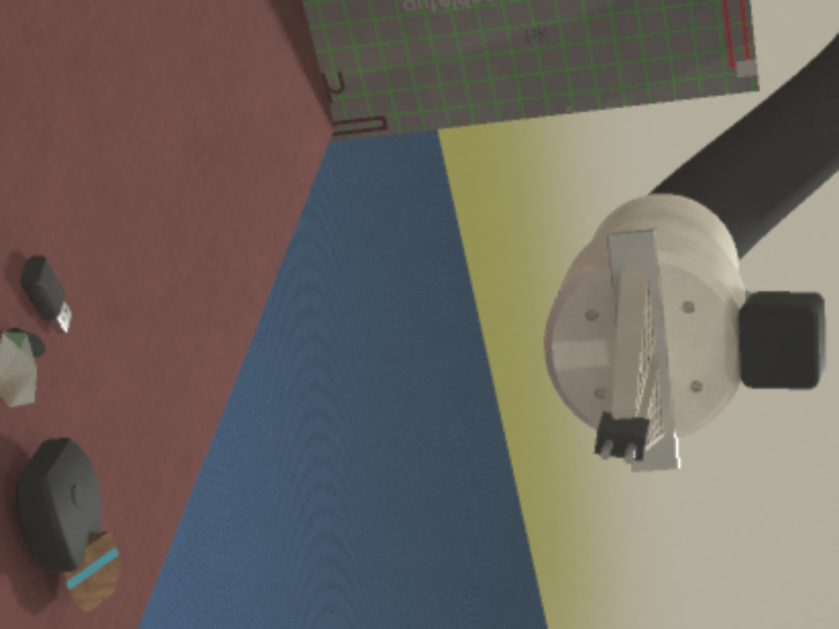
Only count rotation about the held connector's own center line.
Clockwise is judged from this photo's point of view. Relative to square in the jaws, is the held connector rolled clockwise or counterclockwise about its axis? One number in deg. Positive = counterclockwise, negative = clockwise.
-13.7
